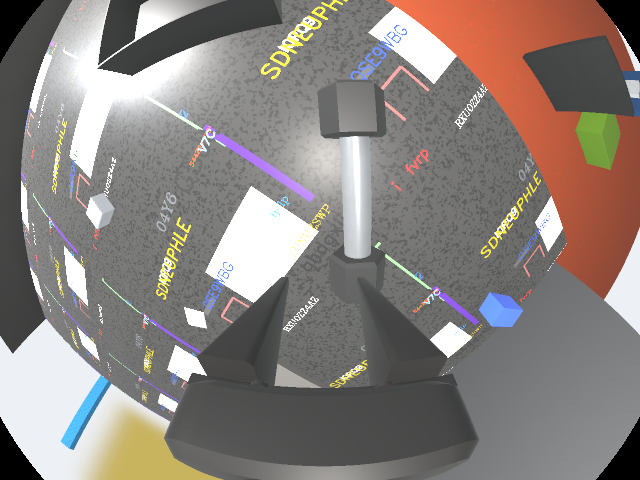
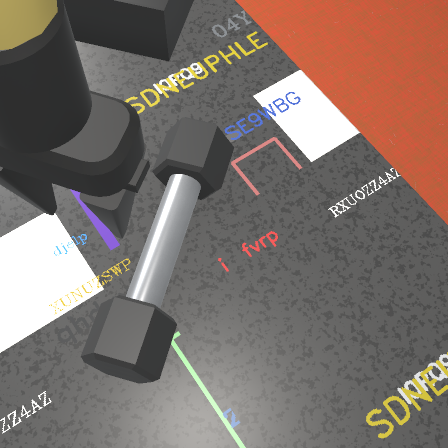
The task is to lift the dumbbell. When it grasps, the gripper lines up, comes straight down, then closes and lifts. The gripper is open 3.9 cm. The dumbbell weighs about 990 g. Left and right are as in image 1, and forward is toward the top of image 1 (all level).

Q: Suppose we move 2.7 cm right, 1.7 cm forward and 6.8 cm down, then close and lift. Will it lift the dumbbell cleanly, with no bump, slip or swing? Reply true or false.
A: false

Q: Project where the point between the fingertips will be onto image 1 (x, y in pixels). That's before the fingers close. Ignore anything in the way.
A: (355, 217)
